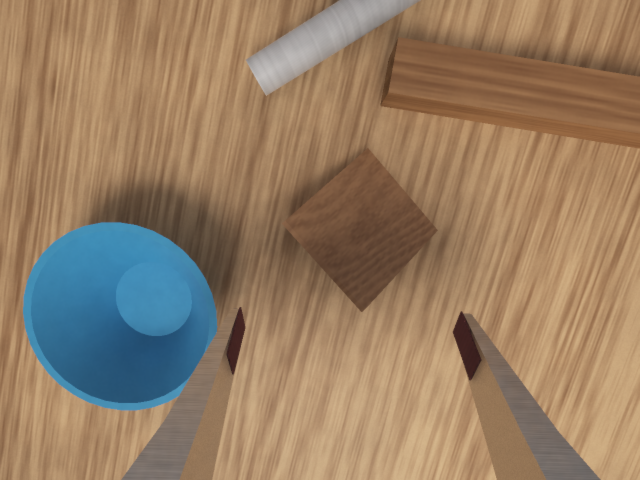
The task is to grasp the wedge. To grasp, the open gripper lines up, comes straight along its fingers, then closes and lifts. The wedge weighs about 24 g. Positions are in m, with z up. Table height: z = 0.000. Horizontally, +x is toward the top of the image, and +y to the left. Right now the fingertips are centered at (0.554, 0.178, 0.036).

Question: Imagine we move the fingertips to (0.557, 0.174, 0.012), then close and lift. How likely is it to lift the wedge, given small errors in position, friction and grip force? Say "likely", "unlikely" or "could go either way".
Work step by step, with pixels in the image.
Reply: Open fingertips: (264, 293) and (447, 297)
Their height above the table: 0.012 m
Way in: clear.
The fingers overlap it by 0.013 m from their tips.
They only catch its edge, so the first finger pushes it aside.
Answer: unlikely

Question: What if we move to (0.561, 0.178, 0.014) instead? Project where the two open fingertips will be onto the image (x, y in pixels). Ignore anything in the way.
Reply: (254, 285) and (439, 289)

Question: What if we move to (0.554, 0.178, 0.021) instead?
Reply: (251, 306) and (444, 309)

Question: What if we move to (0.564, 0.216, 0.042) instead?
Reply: (146, 297) and (367, 301)

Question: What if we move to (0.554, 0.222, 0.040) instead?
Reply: (136, 319) and (352, 324)

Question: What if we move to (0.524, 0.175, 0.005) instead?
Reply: (266, 350) and (436, 354)
